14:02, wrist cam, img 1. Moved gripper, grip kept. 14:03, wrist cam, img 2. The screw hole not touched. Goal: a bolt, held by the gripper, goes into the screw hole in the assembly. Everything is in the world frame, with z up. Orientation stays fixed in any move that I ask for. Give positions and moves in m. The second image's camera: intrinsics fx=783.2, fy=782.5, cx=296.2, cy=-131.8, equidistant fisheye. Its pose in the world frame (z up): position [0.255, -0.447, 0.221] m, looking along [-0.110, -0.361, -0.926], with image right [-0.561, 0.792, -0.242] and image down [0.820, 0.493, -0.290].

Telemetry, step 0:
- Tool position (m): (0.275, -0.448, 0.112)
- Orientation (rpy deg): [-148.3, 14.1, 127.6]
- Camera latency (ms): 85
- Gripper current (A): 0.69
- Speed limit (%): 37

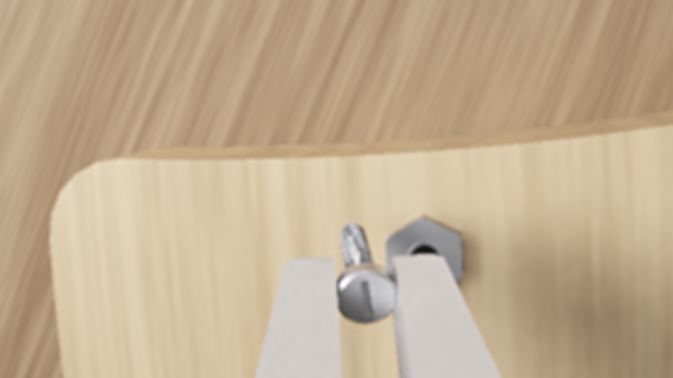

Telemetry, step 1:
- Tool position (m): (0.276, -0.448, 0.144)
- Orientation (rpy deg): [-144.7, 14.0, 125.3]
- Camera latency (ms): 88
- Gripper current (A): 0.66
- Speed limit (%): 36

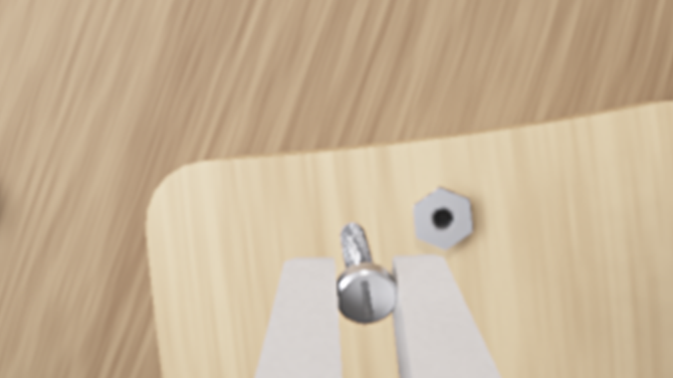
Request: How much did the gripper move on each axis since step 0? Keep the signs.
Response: (0.001, 0.000, 0.032)
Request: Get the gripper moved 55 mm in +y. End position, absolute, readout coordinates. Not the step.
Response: (0.276, -0.393, 0.144)
